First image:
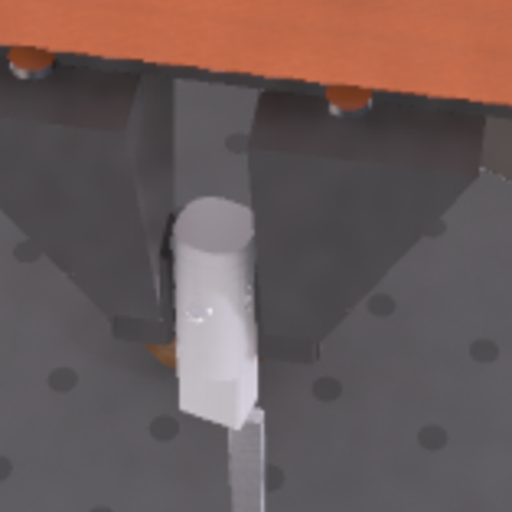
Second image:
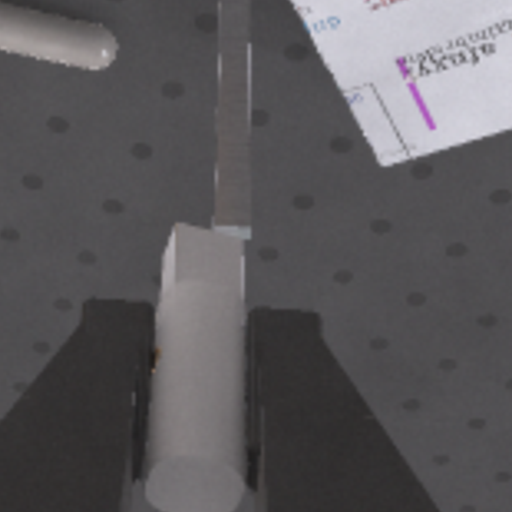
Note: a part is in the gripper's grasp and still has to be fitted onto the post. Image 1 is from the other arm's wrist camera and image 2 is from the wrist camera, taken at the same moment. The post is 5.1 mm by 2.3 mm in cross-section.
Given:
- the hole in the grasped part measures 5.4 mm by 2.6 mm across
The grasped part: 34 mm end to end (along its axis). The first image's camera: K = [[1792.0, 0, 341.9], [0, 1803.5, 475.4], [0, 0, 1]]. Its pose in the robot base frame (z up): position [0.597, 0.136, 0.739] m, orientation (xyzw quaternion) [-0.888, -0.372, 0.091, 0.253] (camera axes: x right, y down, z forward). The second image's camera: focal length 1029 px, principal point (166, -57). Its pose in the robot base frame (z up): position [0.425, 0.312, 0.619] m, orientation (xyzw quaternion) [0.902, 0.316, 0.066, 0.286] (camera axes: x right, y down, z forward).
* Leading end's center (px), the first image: (218, 404)
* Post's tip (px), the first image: (245, 414)
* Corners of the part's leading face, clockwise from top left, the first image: (198, 378), (258, 399), (238, 431), (178, 410)
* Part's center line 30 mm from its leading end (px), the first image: (216, 251)
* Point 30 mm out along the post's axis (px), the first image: (241, 284)
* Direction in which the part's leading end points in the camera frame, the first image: [-0.04, 0.62, 0.79]
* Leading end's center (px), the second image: (203, 246)
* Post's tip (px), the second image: (232, 232)
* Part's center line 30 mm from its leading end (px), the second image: (195, 449)
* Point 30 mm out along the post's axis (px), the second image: (229, 450)
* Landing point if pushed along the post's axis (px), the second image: (204, 233)
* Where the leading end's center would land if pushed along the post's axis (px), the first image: (219, 413)
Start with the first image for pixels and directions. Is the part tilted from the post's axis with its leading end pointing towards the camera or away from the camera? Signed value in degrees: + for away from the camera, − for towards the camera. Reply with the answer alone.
-7
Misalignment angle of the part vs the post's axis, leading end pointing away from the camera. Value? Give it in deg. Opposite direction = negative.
-7
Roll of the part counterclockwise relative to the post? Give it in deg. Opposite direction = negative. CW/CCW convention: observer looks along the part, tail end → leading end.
-15
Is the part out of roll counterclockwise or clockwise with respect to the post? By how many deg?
Clockwise, 15°
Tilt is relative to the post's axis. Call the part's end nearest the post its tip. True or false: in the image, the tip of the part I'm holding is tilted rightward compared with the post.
False
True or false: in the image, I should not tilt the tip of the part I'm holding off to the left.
True
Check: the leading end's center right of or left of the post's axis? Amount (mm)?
Left, 3.8 mm
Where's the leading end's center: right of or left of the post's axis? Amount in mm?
Left, 3.8 mm
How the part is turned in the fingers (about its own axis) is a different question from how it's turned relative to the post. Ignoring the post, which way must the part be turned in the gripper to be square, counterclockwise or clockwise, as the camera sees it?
It must be turned counterclockwise in the gripper.
